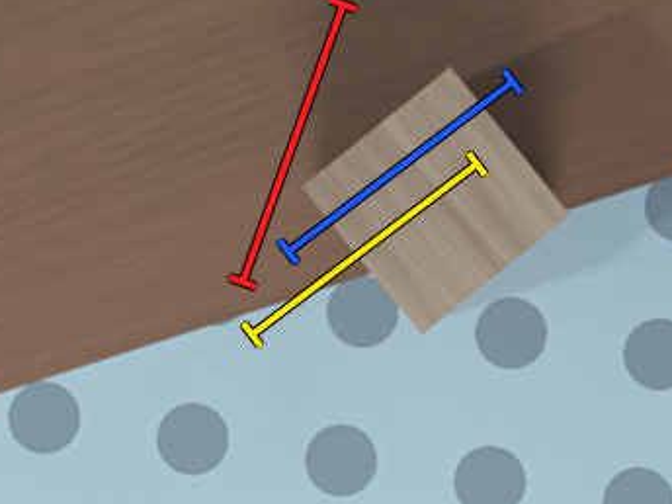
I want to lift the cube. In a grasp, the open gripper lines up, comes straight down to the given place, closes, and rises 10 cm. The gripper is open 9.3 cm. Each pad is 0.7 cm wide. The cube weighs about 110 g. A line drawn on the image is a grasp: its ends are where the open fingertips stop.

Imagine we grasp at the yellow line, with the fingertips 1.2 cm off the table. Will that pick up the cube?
No
